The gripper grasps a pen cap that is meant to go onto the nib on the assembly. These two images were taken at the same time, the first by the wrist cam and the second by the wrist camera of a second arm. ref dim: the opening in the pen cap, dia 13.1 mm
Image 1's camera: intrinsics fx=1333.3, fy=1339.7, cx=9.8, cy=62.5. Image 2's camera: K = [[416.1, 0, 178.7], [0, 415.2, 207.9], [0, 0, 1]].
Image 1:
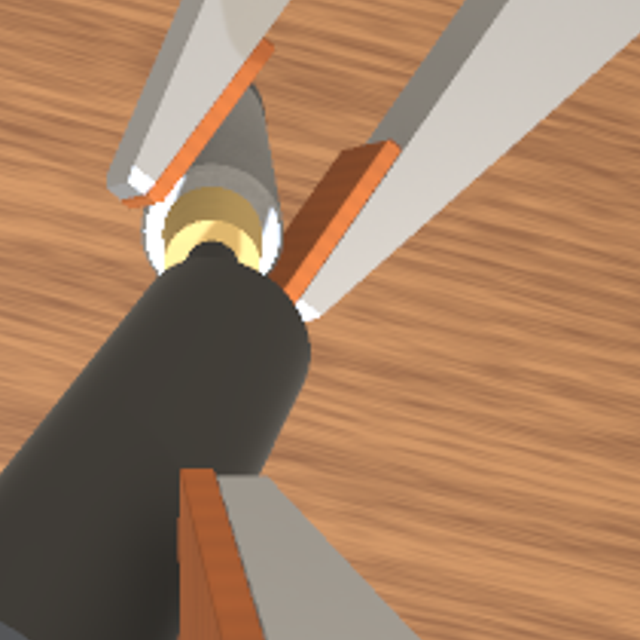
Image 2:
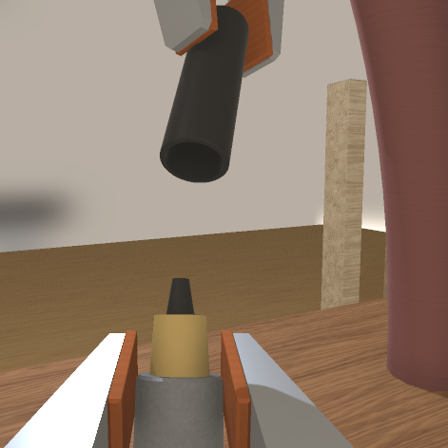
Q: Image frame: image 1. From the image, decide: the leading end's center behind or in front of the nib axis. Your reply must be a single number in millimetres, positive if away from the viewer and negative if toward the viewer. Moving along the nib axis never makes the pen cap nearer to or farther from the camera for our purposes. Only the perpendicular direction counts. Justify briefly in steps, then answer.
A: Image 1: leading end at (223, 337), nib at (212, 290)
Image 2: leading end at (193, 162), nib at (180, 279)
Let g be the gap along the axis, d the offset away from image 1's camera, and s the offset to the right in image 1
s ≈ 1.0 mm
In image 1 it looks 4.1 mm out along the axis: 0.35 g + 0.94 d - 0.01 s = 4.1
In image 2 it looks 25.7 mm out along the axis: 0.99 g - 0.1 d + 0.09 s = 25.7
Solving: g = 25.4 mm, d = -5.1 mm
Answer: -5.1
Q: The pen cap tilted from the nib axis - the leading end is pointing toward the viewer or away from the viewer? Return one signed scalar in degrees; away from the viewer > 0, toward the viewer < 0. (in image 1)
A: -6
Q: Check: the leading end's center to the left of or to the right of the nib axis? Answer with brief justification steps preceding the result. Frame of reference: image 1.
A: Leading end at (223, 337), nib at (212, 290)
Gap along the axis ≈ 25.3 mm
Pushed straight on, it lands at (220, 245)
Its miss has a component of 9.3 px to the right
Scale that way ≈ 9.41 px/mm
Offset = 9.3 / 9.41 = 1.0 mm
Answer: Right
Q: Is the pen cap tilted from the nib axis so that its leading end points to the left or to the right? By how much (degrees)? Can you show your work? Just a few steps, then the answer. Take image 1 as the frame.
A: Leading end at (223, 337)
30 mm back along its center line: (97, 535)
If it were straight, that would be at (227, 513)
The difference has a component of 131.8 px to the left
At about 14.8 px/mm, that's 131.8 / 14.8 = 8.9 mm
Its back end leans asin(8.9 / 30) = 17° that way, so its leading end points to the right
Answer: 17° right
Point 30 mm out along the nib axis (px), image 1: (213, 414)
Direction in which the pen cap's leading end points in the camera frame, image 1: [0.43, -0.28, 0.86]
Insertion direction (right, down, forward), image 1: [0.14, -0.19, 0.97]
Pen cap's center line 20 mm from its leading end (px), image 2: (206, 100)
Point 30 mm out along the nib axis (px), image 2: (182, 151)
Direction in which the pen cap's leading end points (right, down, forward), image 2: [-0.18, 0.83, -0.53]
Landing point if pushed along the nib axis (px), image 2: (193, 276)
